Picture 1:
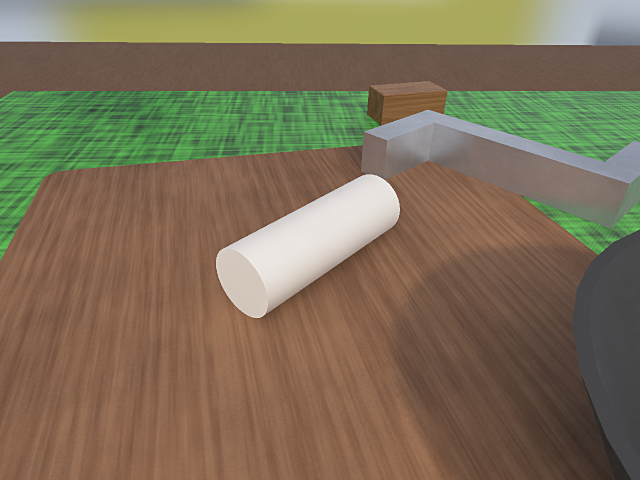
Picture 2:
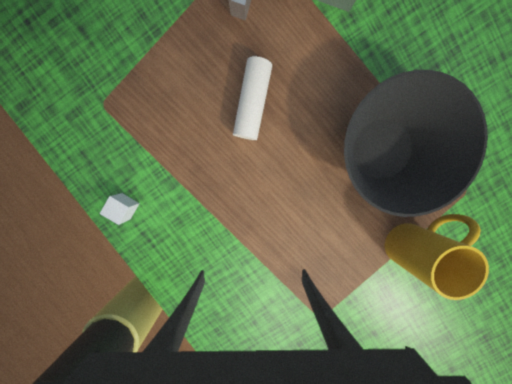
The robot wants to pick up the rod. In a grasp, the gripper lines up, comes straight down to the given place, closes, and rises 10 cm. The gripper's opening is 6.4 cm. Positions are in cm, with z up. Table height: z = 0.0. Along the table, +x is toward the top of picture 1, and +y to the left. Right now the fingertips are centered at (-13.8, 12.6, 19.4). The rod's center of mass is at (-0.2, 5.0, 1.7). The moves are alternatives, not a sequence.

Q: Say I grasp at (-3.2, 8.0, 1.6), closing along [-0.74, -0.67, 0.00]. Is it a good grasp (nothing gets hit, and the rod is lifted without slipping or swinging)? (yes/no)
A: yes

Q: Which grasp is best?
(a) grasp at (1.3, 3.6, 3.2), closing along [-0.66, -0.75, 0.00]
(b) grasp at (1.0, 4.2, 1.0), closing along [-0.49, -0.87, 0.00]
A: (b)

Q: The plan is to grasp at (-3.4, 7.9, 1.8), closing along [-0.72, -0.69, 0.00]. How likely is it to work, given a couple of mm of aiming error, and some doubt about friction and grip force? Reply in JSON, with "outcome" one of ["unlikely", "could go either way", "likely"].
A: {"outcome": "likely"}

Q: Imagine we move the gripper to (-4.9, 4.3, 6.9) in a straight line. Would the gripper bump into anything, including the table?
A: No

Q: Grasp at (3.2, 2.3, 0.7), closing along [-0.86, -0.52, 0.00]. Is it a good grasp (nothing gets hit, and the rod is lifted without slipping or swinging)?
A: Yes

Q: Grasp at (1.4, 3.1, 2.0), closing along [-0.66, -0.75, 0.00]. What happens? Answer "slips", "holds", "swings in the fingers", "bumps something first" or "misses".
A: holds

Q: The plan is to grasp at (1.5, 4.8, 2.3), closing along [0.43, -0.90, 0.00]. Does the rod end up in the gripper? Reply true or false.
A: false

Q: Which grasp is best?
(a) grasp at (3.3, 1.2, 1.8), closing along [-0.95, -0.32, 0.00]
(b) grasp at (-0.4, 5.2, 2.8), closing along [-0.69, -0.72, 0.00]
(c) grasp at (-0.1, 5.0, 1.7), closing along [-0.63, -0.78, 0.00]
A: (c)
